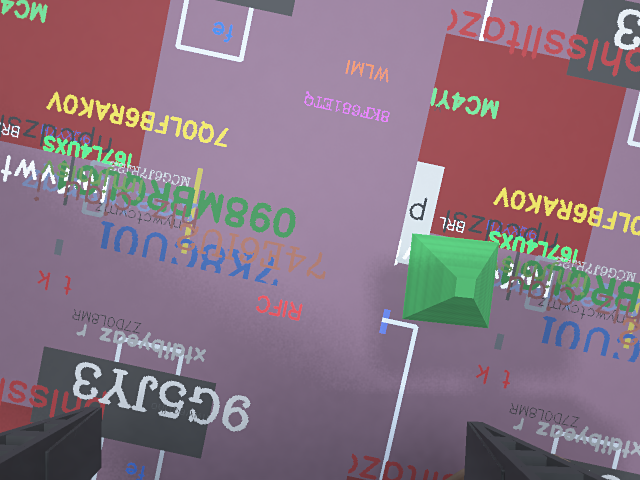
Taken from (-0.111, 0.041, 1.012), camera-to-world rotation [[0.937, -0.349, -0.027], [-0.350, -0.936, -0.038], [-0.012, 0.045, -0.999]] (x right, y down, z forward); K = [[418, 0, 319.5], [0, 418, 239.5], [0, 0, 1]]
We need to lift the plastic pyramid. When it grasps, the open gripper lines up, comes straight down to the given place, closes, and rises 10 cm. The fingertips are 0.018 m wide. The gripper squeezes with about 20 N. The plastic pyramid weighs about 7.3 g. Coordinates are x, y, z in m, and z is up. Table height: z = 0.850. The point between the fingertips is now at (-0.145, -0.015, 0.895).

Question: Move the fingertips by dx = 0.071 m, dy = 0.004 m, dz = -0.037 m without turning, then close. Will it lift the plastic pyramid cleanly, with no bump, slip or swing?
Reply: No.

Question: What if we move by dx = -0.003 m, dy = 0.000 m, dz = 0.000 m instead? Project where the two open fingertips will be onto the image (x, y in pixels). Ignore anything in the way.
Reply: (93, 440) and (456, 455)

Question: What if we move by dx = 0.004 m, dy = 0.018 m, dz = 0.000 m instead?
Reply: (90, 375) and (456, 389)
